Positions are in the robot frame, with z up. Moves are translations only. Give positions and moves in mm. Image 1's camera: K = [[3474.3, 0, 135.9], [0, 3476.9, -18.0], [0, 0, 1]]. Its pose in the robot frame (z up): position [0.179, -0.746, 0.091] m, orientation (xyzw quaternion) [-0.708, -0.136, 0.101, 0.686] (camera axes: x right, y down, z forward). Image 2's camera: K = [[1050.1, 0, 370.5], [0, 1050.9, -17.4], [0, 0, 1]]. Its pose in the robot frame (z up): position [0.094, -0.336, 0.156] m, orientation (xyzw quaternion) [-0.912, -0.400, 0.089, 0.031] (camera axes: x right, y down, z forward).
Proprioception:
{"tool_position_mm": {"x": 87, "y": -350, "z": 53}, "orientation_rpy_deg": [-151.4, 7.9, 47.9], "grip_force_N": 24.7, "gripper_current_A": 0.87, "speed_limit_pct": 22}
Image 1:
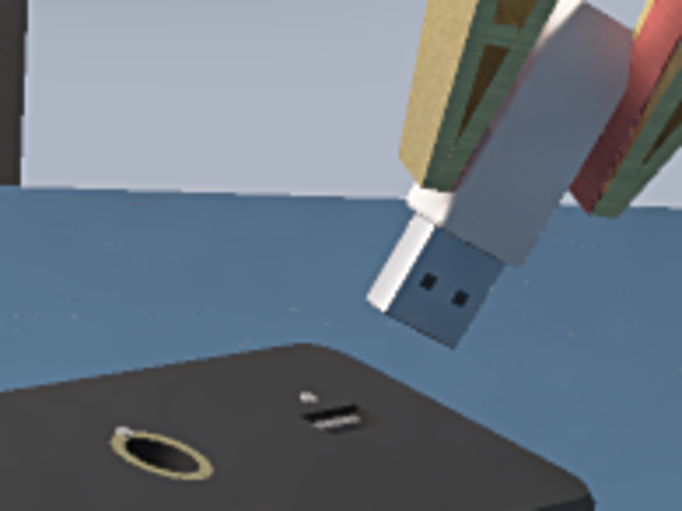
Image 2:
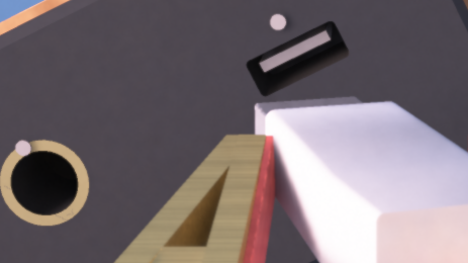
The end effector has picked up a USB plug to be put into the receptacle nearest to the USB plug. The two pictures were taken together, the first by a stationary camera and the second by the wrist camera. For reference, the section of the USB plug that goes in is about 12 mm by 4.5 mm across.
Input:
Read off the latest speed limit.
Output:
22%
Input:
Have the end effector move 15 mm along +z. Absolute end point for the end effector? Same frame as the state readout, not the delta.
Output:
{"x": 87, "y": -350, "z": 68}
